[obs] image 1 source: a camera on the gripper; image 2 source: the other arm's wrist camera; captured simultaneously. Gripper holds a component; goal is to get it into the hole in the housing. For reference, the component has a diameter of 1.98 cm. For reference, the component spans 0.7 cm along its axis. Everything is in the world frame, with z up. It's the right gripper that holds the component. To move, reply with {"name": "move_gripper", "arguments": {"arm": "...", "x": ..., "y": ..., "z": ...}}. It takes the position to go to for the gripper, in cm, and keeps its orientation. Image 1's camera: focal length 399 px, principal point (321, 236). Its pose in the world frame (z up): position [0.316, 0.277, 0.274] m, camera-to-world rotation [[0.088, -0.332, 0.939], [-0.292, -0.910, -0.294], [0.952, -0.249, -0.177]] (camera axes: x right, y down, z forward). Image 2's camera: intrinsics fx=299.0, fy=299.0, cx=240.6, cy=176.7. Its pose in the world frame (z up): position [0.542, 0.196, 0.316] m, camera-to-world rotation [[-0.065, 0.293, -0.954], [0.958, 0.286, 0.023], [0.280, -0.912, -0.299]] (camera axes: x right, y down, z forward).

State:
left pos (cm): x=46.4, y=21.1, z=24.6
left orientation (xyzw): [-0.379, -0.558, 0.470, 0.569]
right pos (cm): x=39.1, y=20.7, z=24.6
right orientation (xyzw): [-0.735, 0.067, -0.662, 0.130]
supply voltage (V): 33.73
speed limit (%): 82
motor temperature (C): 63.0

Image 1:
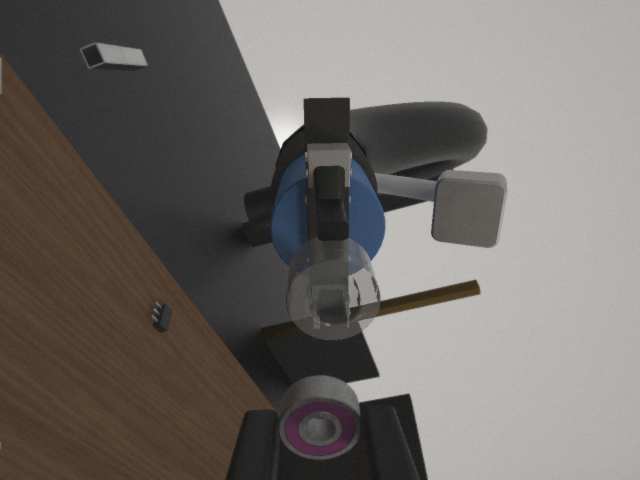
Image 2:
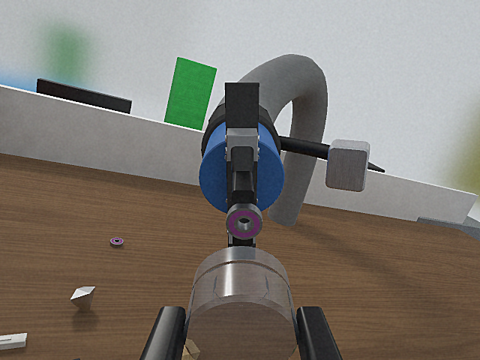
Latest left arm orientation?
[-0.379, -0.558, 0.470, 0.569]

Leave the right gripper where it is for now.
{"name": "move_gripper", "arguments": {"arm": "right", "x": 39.1, "y": 20.7, "z": 24.6}}
